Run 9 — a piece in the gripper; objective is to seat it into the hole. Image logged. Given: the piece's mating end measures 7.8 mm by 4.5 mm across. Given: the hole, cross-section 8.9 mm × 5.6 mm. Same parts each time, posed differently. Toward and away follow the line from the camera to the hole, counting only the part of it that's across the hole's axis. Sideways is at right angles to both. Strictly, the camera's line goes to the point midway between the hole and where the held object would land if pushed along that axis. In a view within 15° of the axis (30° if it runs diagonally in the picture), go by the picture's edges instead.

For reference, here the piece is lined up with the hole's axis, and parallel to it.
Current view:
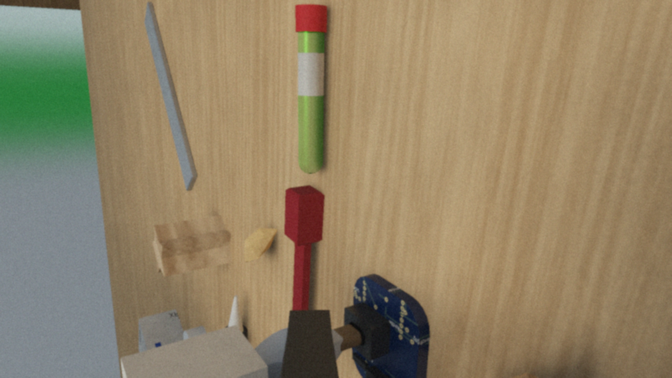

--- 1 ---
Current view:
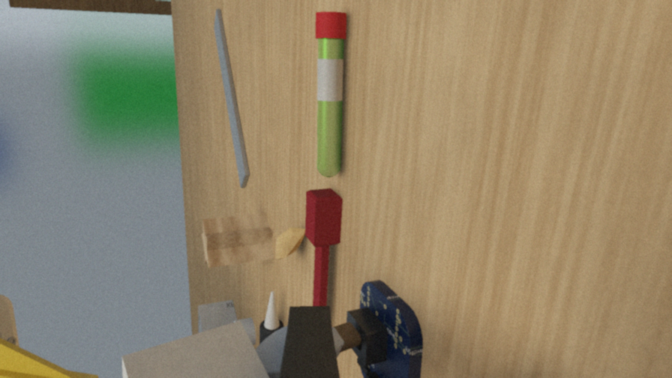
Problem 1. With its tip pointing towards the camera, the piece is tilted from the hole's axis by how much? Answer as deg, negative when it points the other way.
-9
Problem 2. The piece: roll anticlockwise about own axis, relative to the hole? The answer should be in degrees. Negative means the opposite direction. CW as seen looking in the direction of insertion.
-21
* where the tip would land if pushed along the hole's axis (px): [356, 332]

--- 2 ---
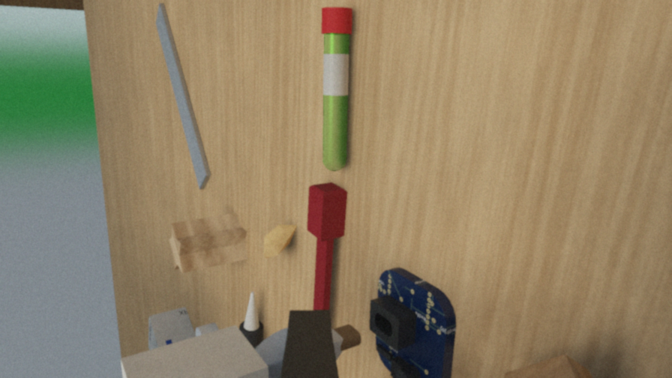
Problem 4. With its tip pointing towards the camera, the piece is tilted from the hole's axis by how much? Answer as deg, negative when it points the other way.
0
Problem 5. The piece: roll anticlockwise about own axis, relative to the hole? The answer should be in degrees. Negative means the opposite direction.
0
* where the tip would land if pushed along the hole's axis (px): [383, 324]

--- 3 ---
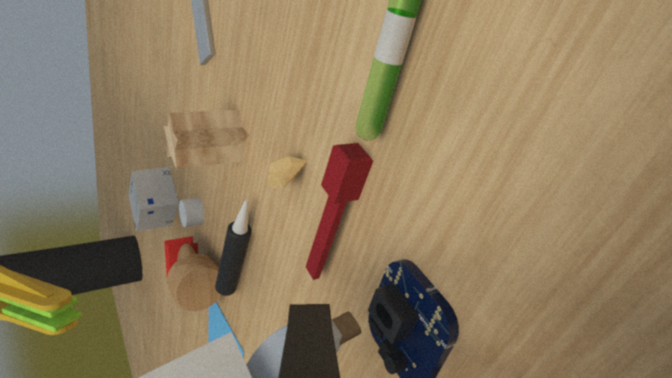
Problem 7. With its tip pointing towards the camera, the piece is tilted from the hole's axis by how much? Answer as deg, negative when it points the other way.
15
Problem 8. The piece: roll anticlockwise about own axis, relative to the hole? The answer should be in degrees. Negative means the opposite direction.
2
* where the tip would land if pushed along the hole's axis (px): [389, 310]
